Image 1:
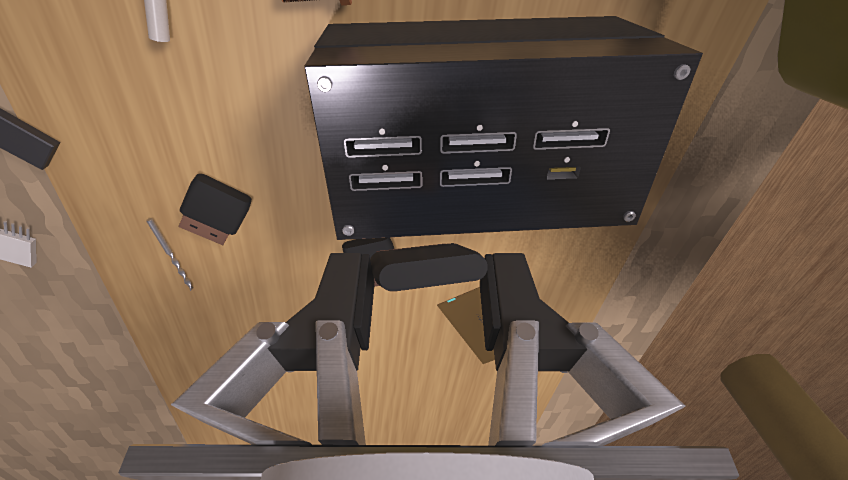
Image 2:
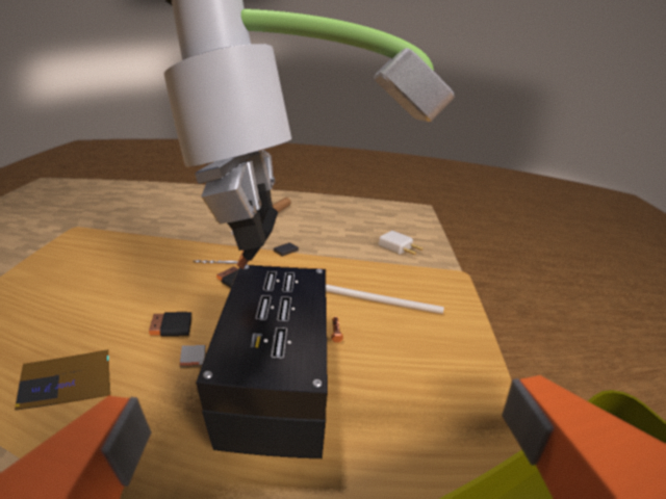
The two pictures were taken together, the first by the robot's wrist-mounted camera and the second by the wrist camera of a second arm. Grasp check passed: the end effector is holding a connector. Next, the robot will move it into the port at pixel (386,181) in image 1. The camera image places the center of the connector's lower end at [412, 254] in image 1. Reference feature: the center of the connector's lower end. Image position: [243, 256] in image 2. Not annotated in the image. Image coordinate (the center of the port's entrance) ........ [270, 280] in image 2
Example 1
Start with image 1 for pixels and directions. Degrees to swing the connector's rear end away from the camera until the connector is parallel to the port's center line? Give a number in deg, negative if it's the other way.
32.2

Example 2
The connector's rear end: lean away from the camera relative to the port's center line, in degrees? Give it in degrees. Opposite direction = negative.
-32.2

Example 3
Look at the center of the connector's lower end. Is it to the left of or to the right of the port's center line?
right

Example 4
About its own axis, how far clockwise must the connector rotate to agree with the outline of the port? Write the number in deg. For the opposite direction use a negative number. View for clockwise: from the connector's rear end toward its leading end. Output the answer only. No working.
0.0

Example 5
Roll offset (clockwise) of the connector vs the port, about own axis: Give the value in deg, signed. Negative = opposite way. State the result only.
0.0

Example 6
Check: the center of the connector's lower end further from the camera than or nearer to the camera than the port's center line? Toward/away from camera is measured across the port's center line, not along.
further

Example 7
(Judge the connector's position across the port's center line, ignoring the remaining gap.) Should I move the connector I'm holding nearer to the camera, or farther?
I should move it nearer.

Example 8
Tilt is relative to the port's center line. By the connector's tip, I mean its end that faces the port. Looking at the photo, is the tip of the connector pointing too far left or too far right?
It's pointing too far left.
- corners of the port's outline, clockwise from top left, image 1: [350, 175], [420, 172], [420, 186], [352, 189]
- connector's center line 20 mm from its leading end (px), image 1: [422, 262]
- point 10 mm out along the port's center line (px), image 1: [385, 195]
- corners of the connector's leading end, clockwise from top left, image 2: [244, 244], [251, 248], [243, 269], [236, 265]
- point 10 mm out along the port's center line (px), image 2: [269, 268]
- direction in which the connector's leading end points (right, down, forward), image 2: [-0.59, 0.66, 0.46]
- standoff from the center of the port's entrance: 23.2 mm
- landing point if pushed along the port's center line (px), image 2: [245, 284]
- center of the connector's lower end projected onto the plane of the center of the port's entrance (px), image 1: [409, 217]

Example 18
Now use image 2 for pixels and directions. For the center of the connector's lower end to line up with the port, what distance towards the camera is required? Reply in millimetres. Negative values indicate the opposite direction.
-5.1

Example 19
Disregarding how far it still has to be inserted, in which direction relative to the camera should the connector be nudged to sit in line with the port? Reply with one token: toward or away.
away
